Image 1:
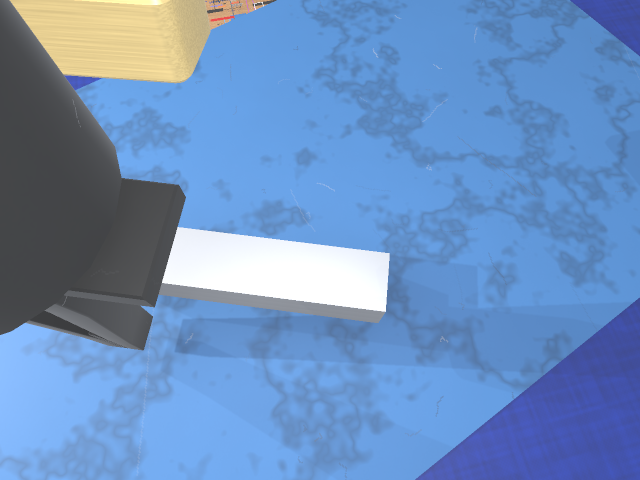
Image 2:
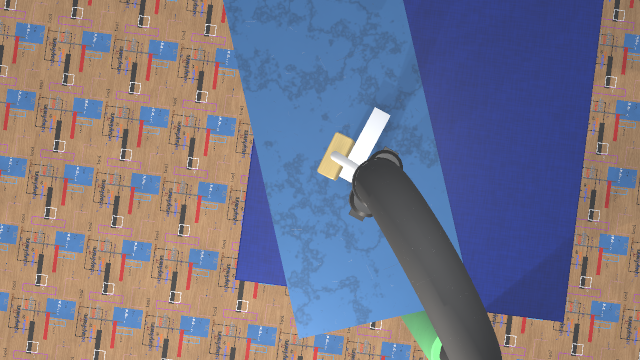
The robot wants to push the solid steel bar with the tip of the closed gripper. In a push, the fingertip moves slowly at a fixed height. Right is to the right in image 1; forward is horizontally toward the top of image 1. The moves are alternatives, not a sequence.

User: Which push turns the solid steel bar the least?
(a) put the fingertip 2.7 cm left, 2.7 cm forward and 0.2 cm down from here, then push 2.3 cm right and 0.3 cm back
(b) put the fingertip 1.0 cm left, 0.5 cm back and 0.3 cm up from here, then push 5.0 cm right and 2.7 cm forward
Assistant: (a)
